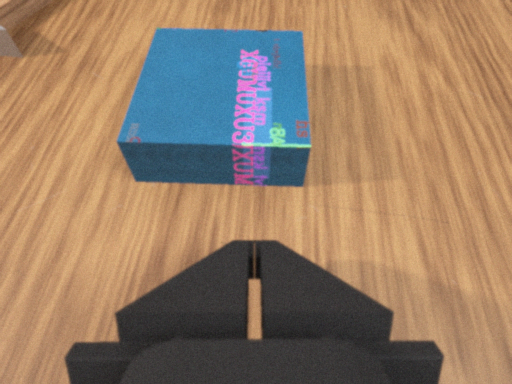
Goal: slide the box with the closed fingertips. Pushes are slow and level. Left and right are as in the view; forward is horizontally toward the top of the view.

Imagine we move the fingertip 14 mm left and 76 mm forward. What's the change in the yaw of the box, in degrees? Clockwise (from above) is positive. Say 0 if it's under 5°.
0

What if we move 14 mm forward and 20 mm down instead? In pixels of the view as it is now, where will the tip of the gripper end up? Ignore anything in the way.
[254, 242]
